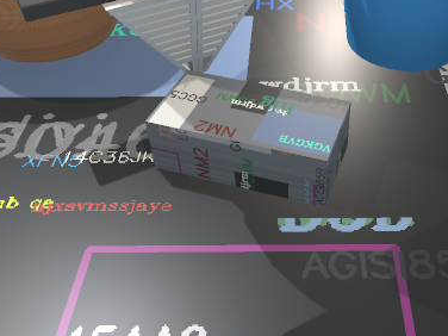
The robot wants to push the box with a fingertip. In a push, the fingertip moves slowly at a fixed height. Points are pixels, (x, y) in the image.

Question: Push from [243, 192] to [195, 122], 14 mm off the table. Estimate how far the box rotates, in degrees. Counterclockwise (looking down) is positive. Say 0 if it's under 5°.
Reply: -26
